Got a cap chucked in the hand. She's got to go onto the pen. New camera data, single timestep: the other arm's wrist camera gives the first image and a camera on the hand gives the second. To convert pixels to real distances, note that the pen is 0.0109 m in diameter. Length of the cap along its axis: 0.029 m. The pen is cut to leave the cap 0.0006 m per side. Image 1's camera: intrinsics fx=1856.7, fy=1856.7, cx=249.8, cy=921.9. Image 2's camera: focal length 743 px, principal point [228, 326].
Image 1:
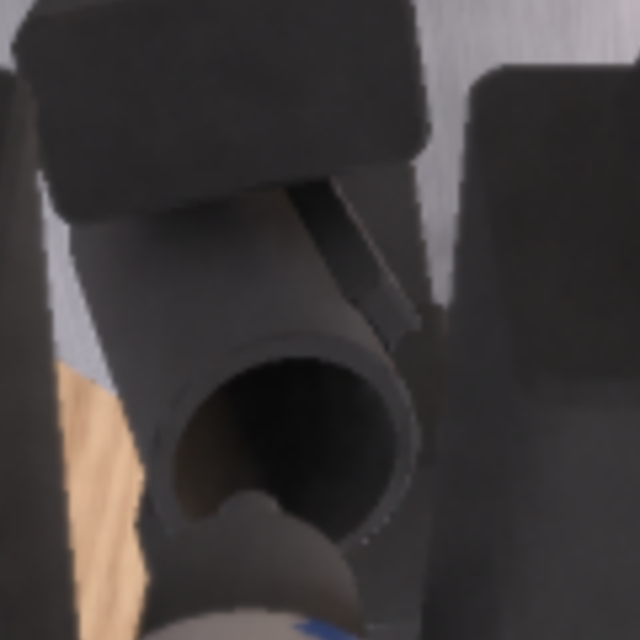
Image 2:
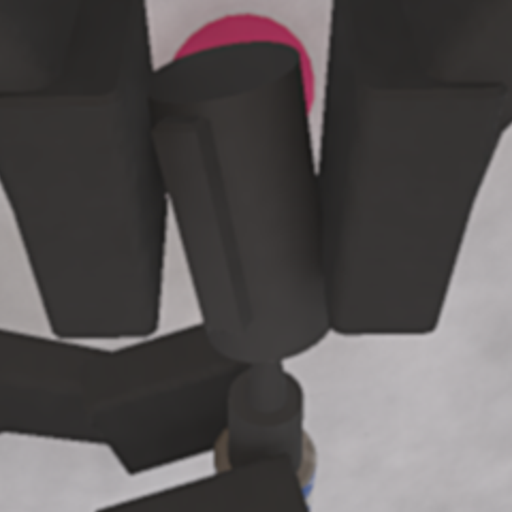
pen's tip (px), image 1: [250, 521]
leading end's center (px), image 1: [285, 464]
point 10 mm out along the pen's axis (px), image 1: [250, 442]
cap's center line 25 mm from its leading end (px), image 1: [194, 257]
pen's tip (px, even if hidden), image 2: [267, 348]
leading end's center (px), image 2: [270, 322]
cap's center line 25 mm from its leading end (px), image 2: [228, 110]
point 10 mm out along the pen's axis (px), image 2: [268, 290]
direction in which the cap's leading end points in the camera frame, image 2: [0.19, 0.78, 0.59]
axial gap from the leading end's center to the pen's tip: 6.8 mm
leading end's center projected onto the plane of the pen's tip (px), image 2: [269, 360]
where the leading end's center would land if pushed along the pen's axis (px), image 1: [287, 519]

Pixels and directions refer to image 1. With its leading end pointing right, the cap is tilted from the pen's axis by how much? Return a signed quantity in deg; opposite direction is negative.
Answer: 12

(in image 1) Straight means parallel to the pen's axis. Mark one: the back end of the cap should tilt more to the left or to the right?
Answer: right

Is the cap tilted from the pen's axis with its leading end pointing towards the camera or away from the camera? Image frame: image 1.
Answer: away

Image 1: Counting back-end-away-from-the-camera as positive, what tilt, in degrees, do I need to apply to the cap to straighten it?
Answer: 8 degrees
